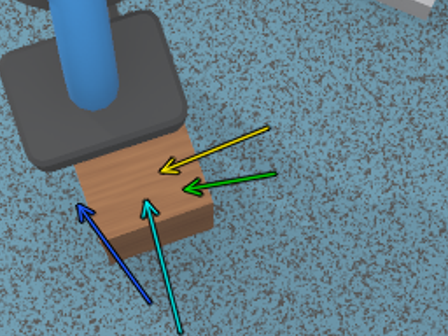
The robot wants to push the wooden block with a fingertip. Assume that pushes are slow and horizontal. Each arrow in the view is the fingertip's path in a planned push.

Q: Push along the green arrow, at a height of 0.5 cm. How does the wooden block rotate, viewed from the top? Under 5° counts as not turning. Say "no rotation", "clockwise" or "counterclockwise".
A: no rotation

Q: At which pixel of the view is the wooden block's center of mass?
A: (142, 185)

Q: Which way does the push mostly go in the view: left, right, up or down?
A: left
